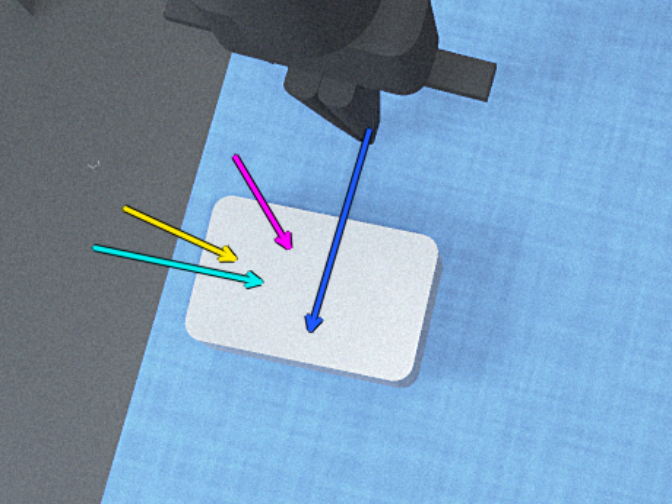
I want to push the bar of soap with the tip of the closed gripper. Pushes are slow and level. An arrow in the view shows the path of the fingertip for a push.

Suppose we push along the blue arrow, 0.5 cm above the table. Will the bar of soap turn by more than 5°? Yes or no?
No
